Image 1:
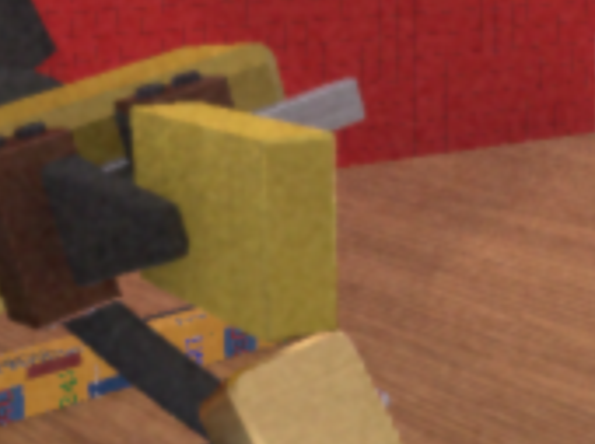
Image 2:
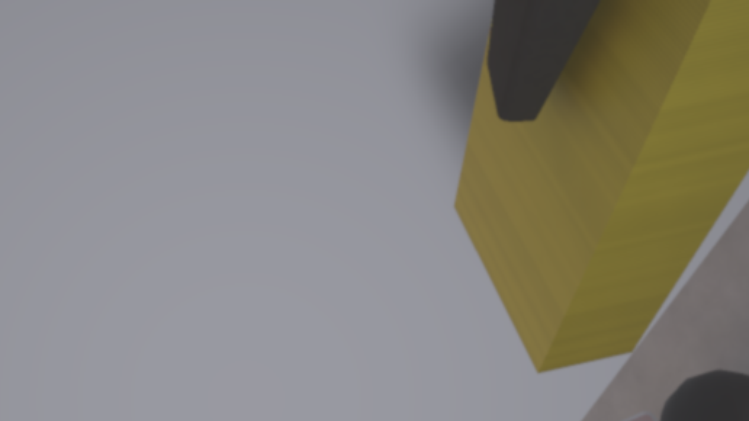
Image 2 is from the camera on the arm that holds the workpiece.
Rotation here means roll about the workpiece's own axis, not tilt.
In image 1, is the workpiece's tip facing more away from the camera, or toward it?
toward
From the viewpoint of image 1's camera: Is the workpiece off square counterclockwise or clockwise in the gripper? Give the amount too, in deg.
clockwise, 12 degrees
